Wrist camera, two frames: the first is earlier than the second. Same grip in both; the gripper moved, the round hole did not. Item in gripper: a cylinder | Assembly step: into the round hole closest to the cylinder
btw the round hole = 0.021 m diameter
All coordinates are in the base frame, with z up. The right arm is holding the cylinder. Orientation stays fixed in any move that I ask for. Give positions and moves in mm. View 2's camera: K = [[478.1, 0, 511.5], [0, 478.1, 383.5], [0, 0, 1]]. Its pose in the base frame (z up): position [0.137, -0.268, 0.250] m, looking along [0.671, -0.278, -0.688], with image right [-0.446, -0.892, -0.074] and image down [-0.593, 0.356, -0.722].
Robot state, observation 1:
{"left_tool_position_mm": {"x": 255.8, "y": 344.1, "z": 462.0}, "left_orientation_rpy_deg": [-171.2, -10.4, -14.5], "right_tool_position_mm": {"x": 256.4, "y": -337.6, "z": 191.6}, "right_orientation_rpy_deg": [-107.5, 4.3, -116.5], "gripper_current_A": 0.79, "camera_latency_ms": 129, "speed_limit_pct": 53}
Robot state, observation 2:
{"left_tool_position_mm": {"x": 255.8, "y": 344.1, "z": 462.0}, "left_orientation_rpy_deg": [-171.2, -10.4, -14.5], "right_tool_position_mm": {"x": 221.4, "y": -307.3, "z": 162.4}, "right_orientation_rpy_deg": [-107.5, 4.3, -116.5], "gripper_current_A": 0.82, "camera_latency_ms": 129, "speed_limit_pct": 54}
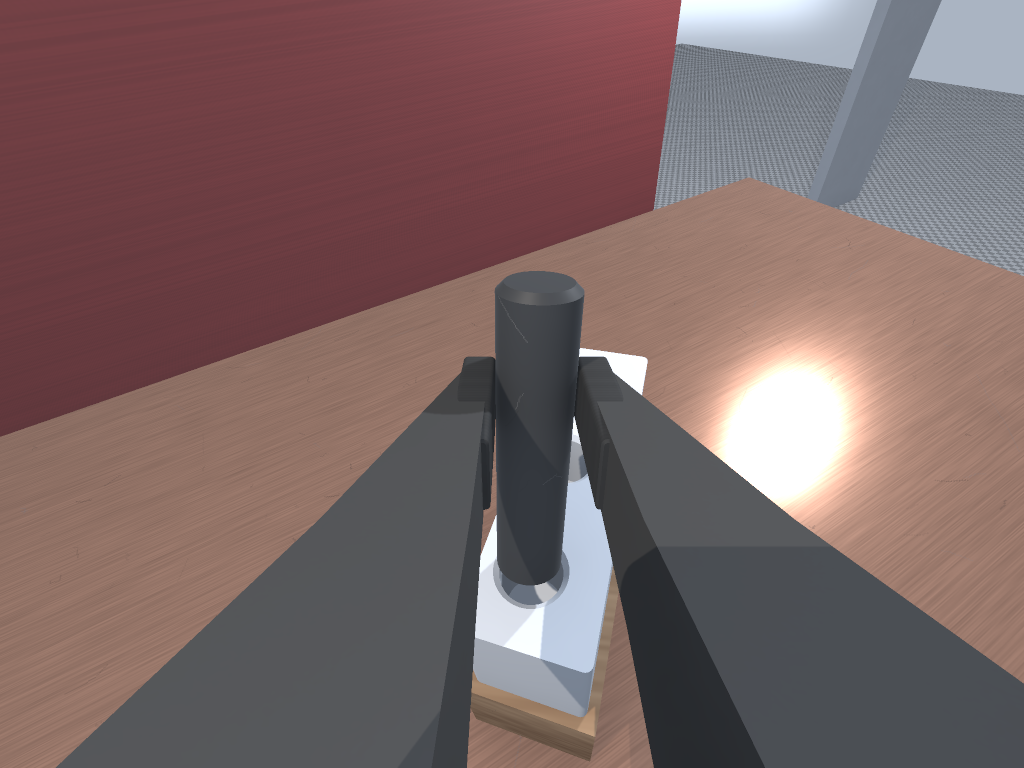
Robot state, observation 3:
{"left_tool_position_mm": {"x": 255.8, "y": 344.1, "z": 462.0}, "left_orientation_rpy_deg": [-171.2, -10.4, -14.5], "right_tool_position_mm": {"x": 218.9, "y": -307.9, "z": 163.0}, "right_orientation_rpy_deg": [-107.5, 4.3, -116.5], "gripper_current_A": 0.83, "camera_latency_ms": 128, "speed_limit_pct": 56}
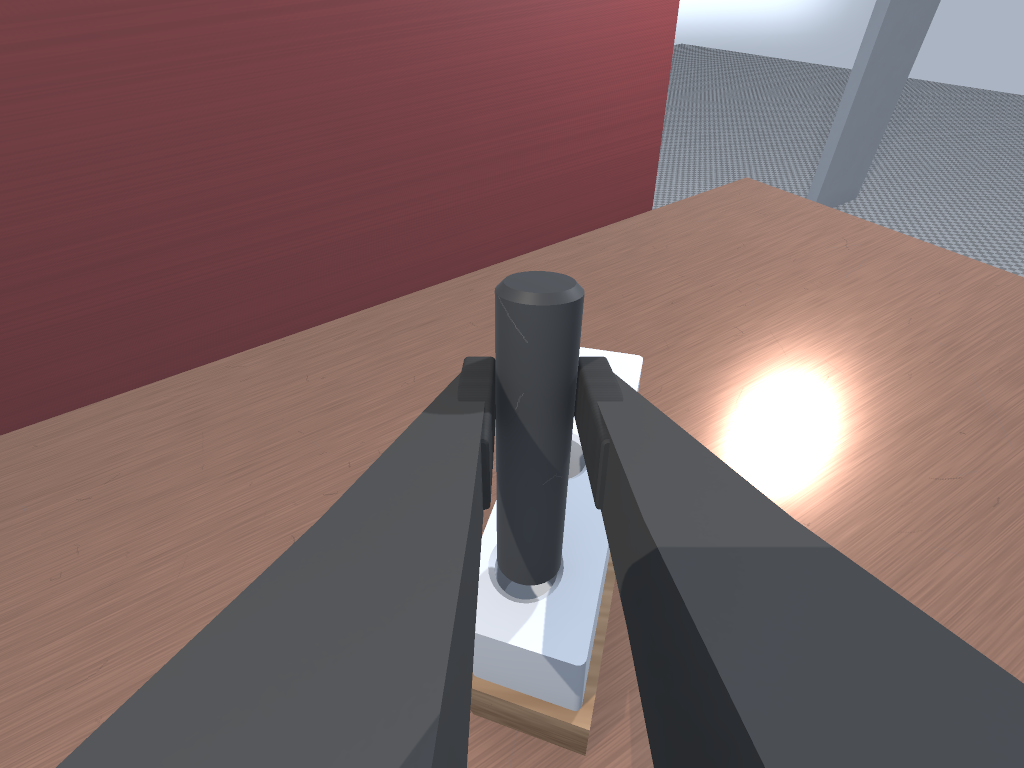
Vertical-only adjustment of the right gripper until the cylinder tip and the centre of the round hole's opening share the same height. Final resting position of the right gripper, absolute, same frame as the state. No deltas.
{"x": 218.9, "y": -307.9, "z": 159.0}
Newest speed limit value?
56%
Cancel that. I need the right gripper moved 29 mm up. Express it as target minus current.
{"x": 0.0, "y": 0.0, "z": 29.0}
